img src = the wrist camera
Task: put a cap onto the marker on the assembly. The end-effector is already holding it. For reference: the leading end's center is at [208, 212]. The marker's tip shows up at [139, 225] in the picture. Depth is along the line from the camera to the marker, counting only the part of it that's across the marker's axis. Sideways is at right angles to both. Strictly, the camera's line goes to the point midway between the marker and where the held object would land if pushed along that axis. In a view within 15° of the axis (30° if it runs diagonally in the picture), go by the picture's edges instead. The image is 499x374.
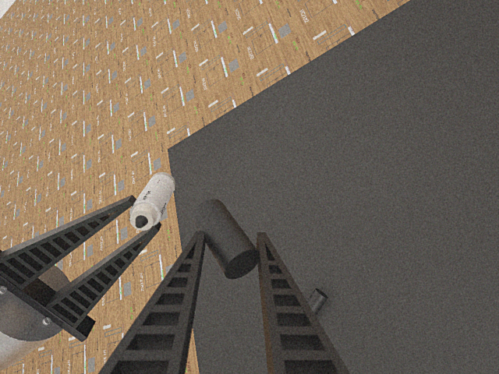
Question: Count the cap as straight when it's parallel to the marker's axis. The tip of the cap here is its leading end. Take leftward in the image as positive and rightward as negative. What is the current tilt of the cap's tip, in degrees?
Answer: 32°
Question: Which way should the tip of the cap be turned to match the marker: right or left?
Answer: Right
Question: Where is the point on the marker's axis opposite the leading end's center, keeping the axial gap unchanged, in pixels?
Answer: [129, 241]
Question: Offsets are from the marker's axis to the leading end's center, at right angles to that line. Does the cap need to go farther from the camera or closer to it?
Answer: Farther from the camera, by 31.6 mm.
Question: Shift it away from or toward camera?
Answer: Away
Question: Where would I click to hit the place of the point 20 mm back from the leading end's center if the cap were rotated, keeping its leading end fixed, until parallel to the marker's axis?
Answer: [204, 234]
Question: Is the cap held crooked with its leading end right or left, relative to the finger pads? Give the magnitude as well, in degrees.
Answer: 29° left
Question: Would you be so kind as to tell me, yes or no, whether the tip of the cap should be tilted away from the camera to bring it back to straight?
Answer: Yes
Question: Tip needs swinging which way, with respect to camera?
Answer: Away from the camera.
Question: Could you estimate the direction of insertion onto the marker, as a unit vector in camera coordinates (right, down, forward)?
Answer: [-0.04, -0.40, 0.92]
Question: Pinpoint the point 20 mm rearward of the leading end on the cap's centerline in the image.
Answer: [226, 239]
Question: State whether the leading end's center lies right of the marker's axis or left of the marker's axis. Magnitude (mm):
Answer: 31.1 mm right
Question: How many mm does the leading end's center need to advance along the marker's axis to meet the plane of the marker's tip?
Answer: 16.2 mm
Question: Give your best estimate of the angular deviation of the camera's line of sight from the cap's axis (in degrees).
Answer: 48
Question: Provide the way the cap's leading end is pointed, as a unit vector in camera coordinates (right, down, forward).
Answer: [-0.50, -0.56, 0.66]
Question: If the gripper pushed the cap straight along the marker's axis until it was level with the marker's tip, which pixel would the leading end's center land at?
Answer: [210, 198]
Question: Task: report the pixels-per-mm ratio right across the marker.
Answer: 1.8
